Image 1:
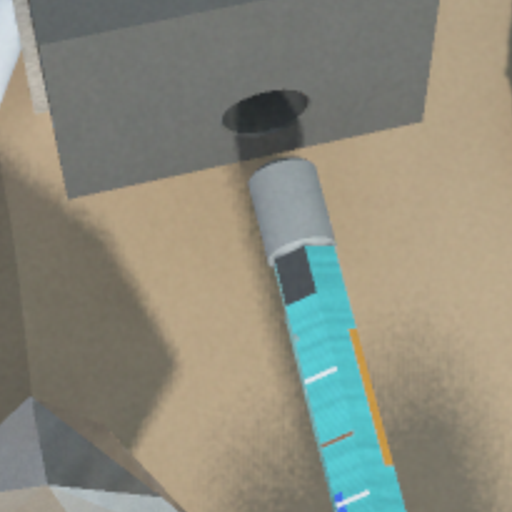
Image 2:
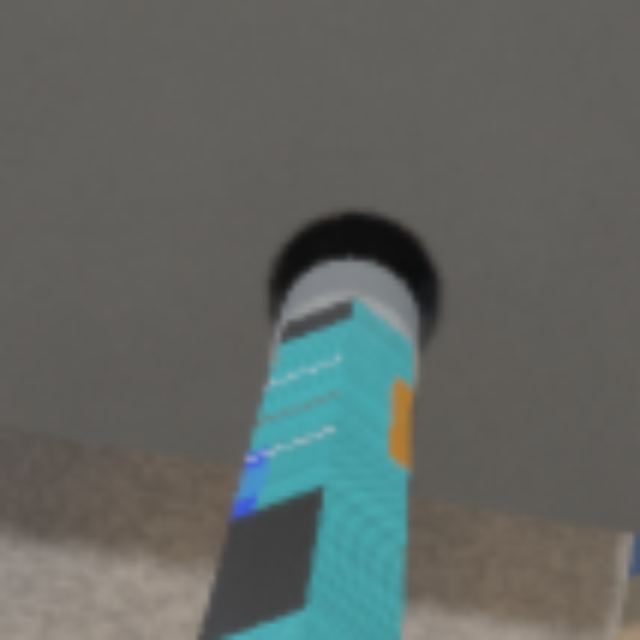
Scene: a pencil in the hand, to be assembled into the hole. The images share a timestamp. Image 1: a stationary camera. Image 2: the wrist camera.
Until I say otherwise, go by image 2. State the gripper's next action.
It's lined up and straight, so guide it straight in.
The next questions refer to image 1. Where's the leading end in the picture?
(280, 170)
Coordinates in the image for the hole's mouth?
(266, 113)
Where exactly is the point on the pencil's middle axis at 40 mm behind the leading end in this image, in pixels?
(347, 427)
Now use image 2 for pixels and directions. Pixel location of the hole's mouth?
(354, 299)
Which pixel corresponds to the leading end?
(350, 325)
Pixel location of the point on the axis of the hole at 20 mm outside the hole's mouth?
(345, 356)
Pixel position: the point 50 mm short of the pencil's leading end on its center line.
(320, 515)
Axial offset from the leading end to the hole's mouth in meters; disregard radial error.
0.0095 m
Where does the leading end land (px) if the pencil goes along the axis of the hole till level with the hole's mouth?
(354, 299)
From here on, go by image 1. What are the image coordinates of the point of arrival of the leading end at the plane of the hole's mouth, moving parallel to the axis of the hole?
(266, 113)
